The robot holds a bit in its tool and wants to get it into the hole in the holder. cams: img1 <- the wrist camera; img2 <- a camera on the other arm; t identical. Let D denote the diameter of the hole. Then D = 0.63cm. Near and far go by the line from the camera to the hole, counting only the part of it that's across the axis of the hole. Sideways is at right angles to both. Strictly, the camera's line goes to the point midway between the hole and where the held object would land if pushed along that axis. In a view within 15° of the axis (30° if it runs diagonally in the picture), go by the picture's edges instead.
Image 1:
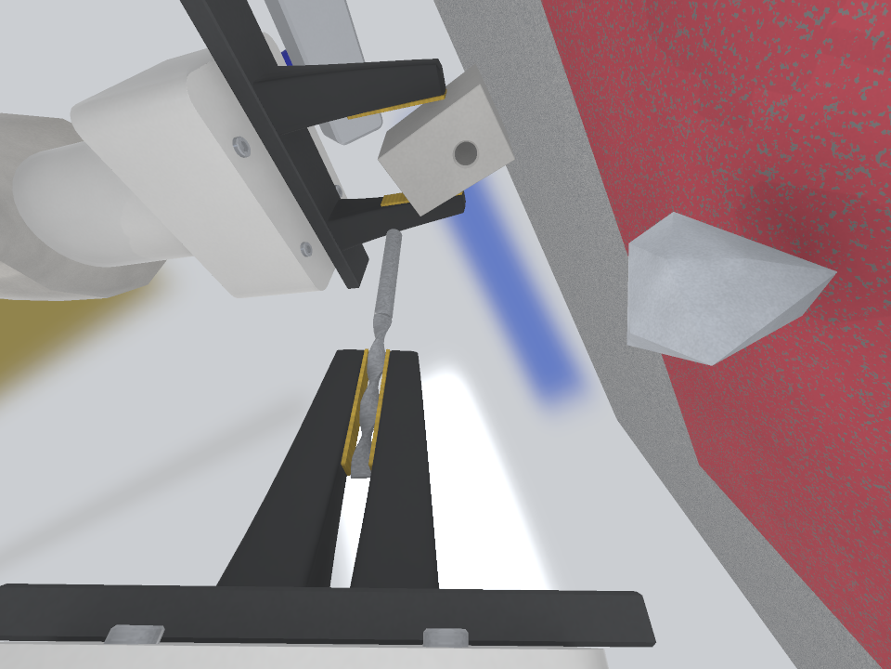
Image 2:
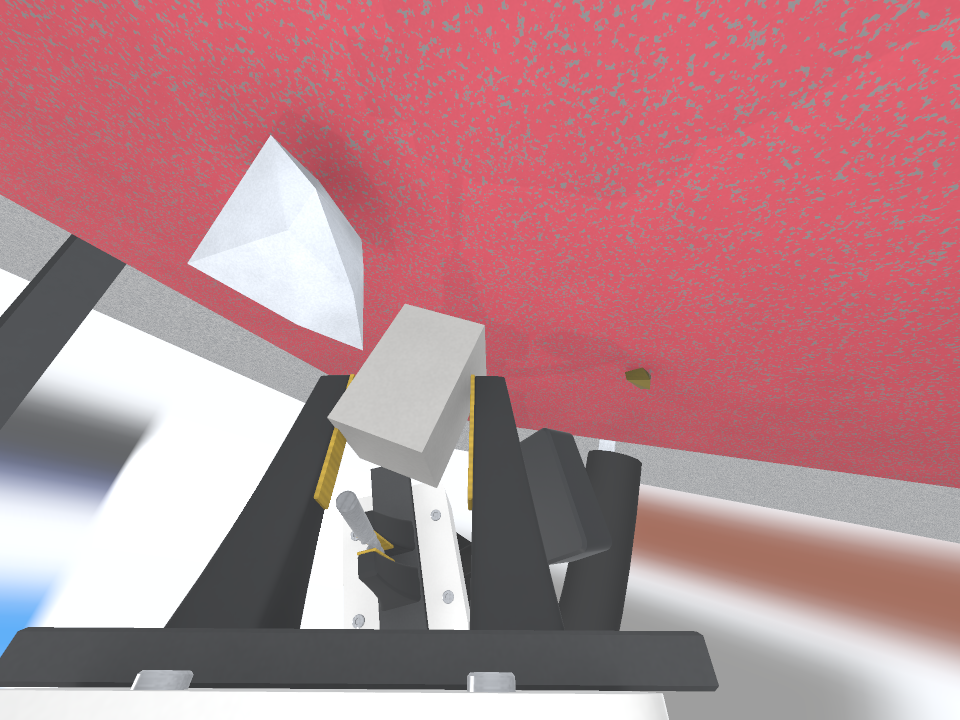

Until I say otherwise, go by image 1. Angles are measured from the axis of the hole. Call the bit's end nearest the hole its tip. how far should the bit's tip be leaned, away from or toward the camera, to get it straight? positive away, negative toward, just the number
+8°
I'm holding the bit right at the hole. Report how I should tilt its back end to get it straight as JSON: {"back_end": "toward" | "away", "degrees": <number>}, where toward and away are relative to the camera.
{"back_end": "toward", "degrees": 8}
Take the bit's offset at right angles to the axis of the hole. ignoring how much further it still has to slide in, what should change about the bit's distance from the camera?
make it closer
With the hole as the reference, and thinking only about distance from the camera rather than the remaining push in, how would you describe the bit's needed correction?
Closer to the camera
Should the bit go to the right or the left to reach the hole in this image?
The right
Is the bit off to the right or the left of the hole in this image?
The left
